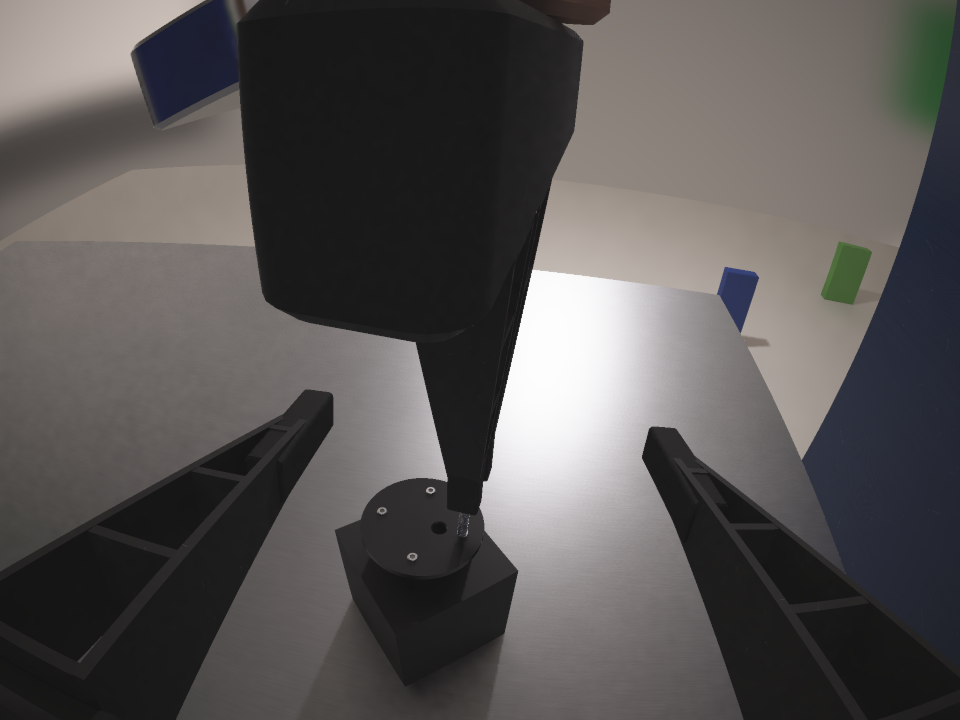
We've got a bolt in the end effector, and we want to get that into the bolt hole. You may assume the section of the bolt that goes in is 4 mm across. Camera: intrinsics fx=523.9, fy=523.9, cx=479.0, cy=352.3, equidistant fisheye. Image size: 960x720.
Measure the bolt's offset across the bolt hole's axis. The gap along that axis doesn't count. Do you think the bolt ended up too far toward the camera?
Yes
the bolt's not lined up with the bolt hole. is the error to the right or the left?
to the right
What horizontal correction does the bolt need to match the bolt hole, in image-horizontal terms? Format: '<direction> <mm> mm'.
left 9.0 mm
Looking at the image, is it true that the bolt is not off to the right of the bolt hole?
No
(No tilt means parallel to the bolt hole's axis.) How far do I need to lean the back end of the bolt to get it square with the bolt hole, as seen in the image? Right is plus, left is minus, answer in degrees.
-3°
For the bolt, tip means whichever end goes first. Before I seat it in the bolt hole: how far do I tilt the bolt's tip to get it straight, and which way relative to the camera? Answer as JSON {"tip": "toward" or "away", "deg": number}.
{"tip": "away", "deg": 5}
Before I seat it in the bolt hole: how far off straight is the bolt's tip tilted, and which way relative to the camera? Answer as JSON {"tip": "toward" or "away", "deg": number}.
{"tip": "toward", "deg": 5}
